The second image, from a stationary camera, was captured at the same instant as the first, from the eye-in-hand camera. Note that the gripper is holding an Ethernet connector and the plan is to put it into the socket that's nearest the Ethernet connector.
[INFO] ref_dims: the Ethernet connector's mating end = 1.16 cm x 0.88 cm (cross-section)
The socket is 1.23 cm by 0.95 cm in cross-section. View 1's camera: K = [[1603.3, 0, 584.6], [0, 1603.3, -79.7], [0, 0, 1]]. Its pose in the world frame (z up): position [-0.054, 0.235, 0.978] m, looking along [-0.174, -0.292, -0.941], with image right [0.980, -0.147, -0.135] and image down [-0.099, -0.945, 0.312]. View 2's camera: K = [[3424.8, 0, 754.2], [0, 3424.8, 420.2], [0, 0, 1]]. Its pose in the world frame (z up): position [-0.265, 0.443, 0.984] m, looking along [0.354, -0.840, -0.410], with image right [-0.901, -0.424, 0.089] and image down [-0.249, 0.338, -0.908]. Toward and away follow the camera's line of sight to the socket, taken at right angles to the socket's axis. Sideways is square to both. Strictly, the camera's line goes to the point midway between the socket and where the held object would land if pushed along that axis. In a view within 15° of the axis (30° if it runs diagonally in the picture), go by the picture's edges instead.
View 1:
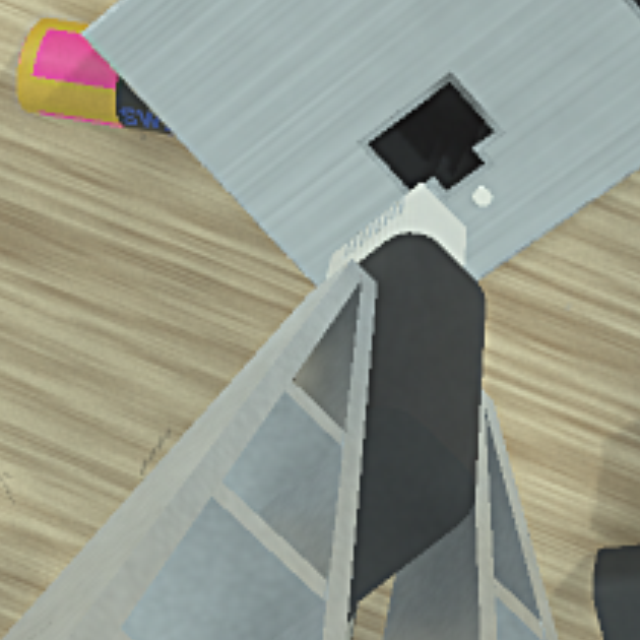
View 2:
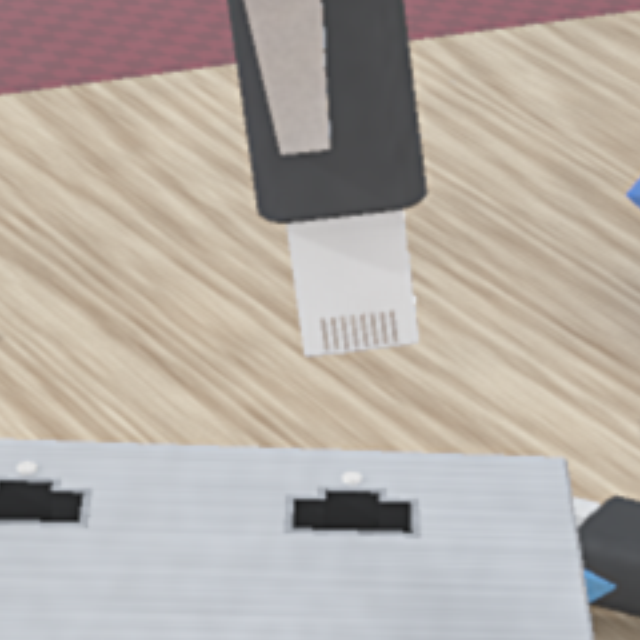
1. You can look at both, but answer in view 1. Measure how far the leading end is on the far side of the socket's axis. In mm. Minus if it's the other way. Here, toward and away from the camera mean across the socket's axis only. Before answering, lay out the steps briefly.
View 1: leading end at (399, 241), socket at (430, 137)
View 2: leading end at (361, 340), socket at (352, 515)
Let g be the gap along the axis, d the offset away from view 1's camera, and s the offset to the right in view 1
s ≈ 1.9 mm
In view 1 it looks 10.2 mm out along the axis: 0.49 g + 0.87 d - 0.01 s = 10.2
In view 2 it looks 18.0 mm out along the axis: 0.9 g + 0.19 d + 0.4 s = 18.0
Solving: g = 18.9 mm, d = 1.1 mm
Answer: 1.1

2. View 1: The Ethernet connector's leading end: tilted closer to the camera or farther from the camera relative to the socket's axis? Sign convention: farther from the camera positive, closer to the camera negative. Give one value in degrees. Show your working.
If it were straight, the Ethernet connector would be seen about 33° from end-on
It's seen about 27° from end-on
Its tail end leans 33 - 27 = 6° closer to the camera, so its leading end points farther from the camera
Answer: 6

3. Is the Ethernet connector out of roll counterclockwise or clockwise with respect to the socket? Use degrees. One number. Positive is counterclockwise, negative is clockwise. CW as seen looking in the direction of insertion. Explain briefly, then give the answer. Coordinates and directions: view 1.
Across its leading end, its midline runs from (369, 209) to (430, 271)
Matched to the socket, that would run from (369, 209) to (429, 272)
So it's rolled about 0°
Answer: 0

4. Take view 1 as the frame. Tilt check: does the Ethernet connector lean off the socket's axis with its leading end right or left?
left
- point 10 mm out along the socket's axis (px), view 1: (408, 180)
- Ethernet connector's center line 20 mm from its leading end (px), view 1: (381, 347)
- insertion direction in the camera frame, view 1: [0.14, -0.31, 0.94]
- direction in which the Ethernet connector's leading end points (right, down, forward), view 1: [-0.03, -0.26, 0.97]
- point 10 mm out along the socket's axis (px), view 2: (356, 428)
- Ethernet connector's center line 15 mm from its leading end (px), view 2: (343, 201)
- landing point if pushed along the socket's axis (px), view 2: (354, 506)
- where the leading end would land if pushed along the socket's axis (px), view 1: (442, 153)

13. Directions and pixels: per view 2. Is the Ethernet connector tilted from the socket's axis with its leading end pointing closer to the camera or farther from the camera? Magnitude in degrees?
3° closer

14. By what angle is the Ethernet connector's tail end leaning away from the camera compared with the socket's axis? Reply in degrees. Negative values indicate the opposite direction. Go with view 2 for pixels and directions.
3

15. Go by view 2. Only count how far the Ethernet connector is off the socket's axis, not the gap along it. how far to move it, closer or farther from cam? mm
closer, 2.2 mm

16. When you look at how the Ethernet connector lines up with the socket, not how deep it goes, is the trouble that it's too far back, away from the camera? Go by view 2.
Yes
